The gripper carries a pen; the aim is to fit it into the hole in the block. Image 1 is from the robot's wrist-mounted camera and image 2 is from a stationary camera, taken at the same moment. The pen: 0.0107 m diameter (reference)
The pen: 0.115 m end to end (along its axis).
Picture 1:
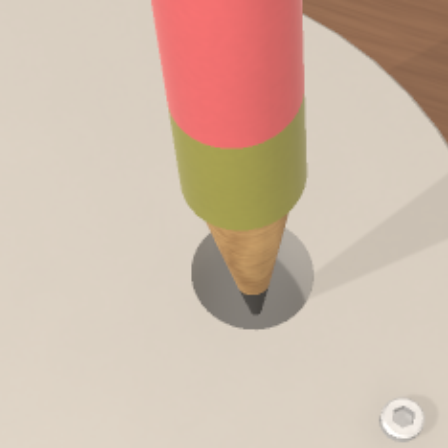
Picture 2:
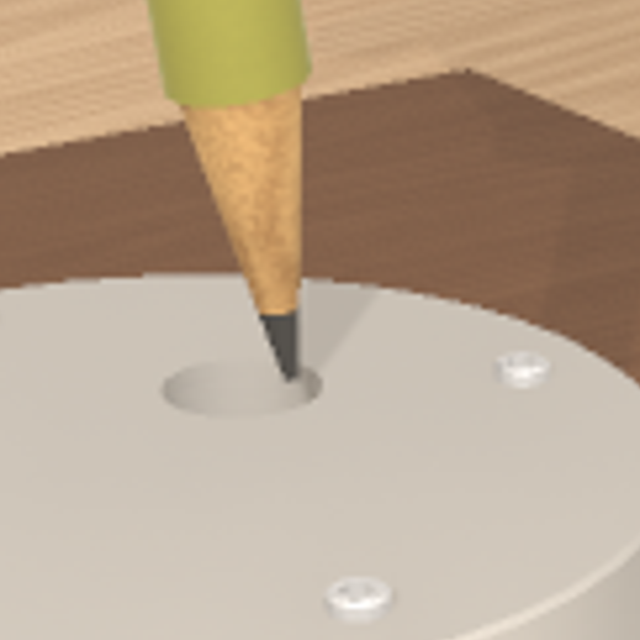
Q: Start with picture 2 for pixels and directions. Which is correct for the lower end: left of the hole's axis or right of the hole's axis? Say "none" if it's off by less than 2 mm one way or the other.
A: right
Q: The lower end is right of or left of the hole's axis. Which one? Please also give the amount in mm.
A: 3.7 mm right
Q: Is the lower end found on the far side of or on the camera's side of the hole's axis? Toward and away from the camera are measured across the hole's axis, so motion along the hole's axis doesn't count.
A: camera's side
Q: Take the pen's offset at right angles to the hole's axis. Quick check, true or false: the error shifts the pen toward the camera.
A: True
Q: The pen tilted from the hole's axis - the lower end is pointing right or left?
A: right
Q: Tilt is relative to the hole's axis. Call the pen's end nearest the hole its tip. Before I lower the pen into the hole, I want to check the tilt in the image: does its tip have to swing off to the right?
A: No
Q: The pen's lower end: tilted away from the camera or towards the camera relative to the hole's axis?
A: away
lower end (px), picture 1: [255, 310]
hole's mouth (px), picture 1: [252, 273]
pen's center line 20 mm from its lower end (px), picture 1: [245, 200]
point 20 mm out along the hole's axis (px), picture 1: [271, 169]
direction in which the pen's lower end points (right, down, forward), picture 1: [0.12, 0.33, 0.94]
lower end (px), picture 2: [291, 378]
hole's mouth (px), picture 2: [242, 387]
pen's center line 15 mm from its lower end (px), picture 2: [258, 194]
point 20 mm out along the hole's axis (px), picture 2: [231, 134]
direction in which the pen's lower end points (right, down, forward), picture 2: [0.12, 0.89, 0.43]
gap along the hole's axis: 1.8 mm
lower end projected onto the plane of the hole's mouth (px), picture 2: [292, 400]
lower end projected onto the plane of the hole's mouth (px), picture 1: [254, 318]
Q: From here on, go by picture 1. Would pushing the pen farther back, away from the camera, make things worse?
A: No
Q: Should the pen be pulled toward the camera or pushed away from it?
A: pushed
